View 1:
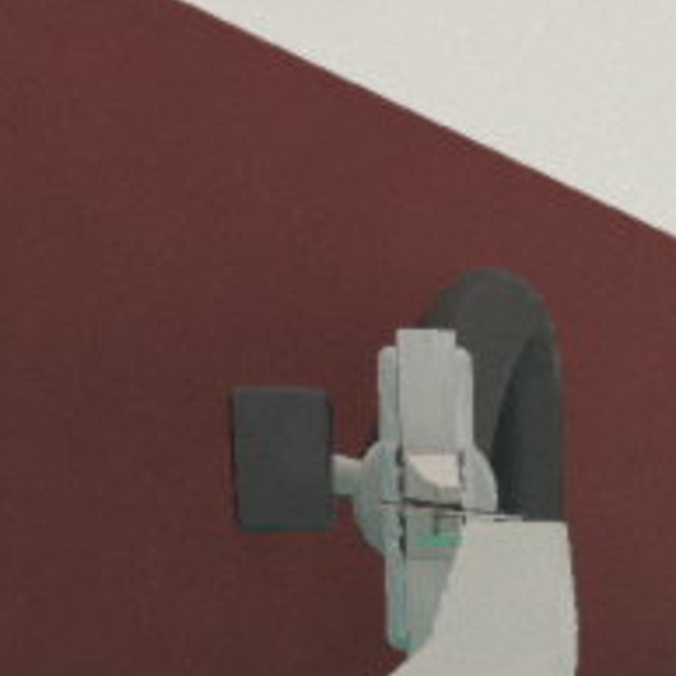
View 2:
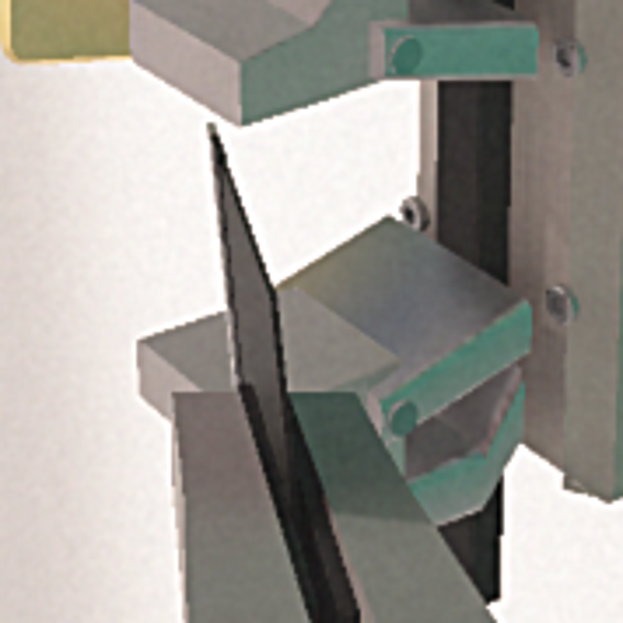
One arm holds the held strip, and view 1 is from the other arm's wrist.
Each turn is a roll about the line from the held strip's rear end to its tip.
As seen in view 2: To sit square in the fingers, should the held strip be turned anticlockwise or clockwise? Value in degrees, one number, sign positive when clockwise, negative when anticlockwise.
6
